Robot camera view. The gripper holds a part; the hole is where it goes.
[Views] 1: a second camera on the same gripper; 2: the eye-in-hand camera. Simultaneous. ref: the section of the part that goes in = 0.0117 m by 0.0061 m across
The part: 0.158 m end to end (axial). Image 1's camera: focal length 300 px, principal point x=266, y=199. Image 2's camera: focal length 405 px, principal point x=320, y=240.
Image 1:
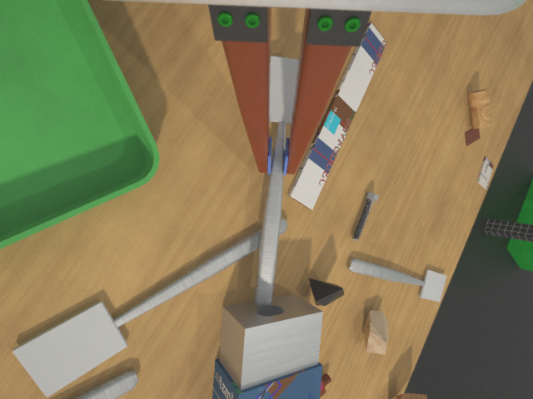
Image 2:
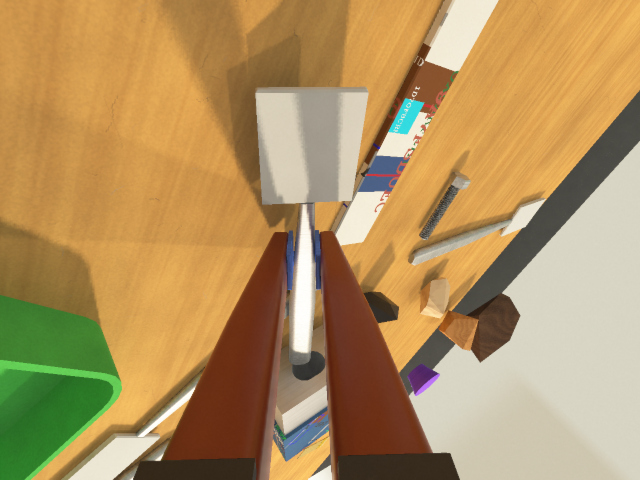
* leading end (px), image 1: x=262, y=305
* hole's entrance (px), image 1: x=270, y=310
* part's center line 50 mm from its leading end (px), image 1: x=270, y=229
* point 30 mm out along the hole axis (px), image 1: x=273, y=264
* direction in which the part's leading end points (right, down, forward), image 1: [-0.11, 0.99, 0.04]
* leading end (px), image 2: x=299, y=361
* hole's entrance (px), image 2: x=308, y=365
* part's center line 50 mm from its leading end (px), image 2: x=301, y=312
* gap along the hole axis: 2 mm
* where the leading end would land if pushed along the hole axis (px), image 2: x=299, y=363
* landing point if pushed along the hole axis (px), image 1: x=262, y=309

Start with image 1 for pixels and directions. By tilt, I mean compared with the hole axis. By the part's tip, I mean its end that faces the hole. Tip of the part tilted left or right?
Left

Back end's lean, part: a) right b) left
a

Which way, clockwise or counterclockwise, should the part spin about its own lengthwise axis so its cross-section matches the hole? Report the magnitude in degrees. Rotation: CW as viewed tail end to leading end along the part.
counterclockwise, 27°

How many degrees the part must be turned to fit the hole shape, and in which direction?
27° counterclockwise

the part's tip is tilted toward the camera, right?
yes

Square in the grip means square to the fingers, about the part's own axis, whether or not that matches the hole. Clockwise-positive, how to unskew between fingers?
+6°

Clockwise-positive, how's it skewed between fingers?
-6°

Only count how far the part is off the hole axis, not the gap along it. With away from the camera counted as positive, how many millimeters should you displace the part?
-1 mm

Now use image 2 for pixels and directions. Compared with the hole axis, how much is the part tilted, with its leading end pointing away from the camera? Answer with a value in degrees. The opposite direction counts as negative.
-2

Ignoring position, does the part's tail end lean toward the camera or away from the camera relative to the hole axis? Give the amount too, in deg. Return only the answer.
away, 2°
